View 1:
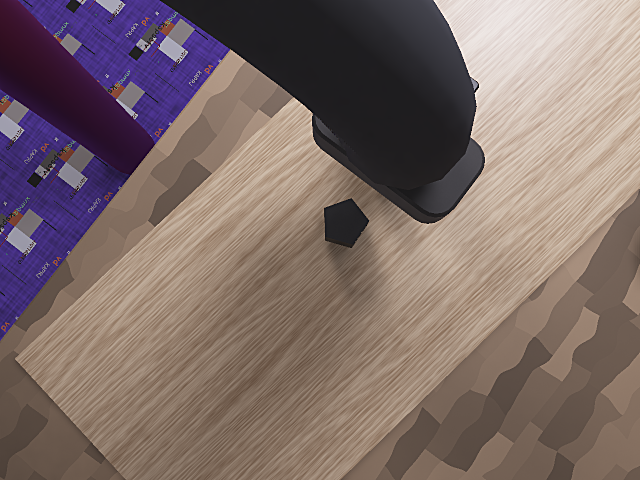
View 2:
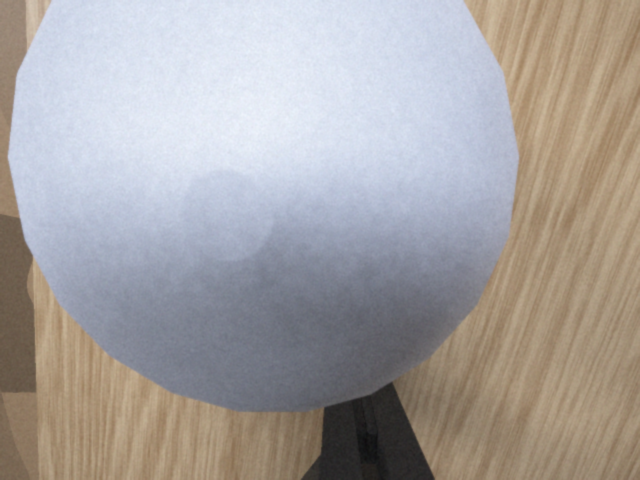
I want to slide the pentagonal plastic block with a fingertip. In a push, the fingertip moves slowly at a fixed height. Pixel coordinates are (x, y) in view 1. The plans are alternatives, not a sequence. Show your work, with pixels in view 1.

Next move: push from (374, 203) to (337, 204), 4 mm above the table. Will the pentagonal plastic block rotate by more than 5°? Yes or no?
Center of mass: (344, 224)
Looking along the push, its line passes 18 mm right of the center of mass.
Pushing on the right turns it counterclockwise.
Answer: Yes

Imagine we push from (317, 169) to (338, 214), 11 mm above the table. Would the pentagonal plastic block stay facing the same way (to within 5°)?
Center of mass: (344, 224)
The line of the push goes through the center of mass.
That leaves almost no lever to turn it.
Answer: Yes
